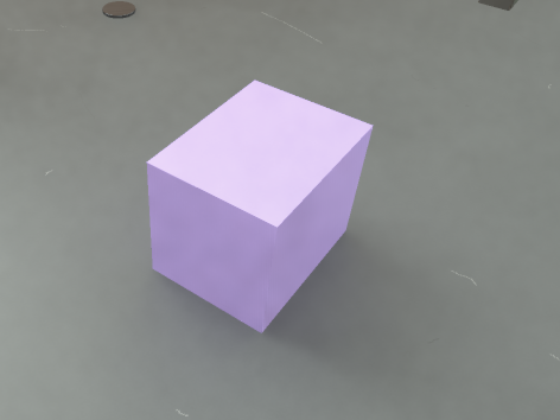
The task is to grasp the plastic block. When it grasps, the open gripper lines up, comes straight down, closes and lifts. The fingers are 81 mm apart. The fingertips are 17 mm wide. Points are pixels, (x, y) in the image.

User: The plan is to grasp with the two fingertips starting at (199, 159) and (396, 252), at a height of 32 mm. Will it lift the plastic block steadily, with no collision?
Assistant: Yes
